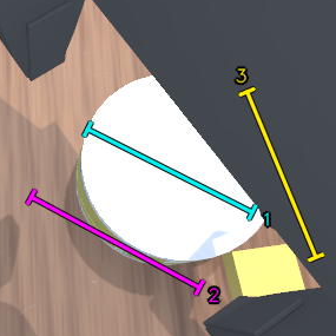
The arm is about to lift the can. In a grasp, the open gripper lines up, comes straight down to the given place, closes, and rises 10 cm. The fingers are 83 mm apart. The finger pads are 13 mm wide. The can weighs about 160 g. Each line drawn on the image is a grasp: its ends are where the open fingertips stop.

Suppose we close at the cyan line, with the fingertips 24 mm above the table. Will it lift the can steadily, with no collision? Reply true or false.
false
